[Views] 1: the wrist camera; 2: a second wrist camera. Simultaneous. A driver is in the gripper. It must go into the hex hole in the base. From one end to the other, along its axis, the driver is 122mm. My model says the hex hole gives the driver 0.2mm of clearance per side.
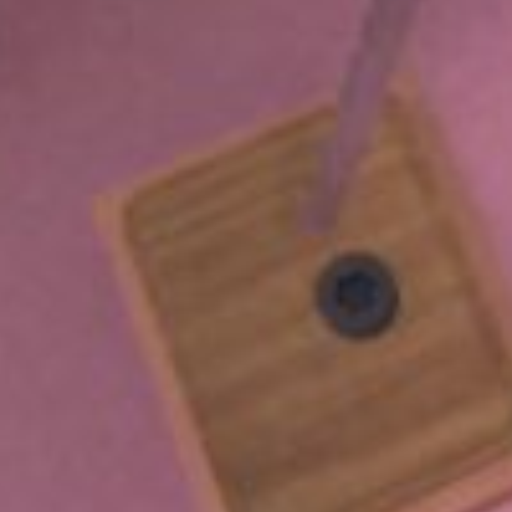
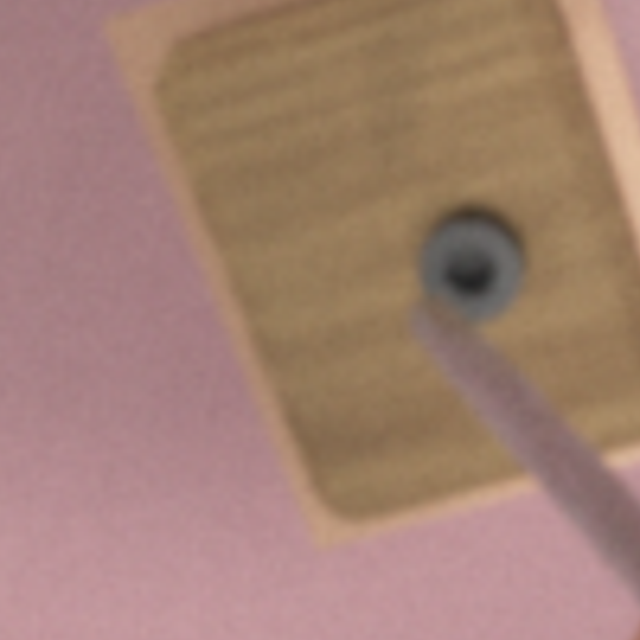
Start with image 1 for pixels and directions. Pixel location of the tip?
[317, 216]
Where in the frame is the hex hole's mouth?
[354, 291]
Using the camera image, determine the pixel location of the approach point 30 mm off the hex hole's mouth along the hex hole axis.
[307, 217]
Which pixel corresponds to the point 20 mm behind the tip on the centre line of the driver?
[352, 122]
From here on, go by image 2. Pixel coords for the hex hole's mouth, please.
[470, 273]
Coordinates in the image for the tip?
[432, 318]
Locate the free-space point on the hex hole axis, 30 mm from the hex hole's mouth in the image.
[425, 425]
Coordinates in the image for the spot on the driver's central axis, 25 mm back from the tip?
[510, 405]
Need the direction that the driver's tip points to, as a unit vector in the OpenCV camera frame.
[-0.29, -0.34, 0.89]
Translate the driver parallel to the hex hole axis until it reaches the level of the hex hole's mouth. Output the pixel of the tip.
[459, 234]
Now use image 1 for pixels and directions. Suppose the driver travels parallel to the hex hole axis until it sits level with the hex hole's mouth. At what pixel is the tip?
[345, 261]
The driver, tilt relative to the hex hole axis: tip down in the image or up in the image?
Down
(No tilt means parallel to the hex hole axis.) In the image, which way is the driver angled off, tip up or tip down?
Tip down
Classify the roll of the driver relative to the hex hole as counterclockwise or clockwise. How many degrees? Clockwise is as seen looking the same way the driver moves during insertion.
Unclear from this view: probably between 15 degrees clockwise and 17 degrees counterclockwise. I'd look again from closer, or from another side.
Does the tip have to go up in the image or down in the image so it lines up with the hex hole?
Down
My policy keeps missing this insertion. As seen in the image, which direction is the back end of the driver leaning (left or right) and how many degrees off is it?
Right, 15 degrees
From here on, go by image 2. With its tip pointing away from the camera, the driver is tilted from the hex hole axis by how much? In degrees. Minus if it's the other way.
+12
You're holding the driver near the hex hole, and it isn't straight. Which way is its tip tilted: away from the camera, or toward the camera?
away
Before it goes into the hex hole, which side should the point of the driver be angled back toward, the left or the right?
It should be angled back toward the right.
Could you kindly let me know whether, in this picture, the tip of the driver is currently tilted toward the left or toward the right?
The tip is tilted toward the left.
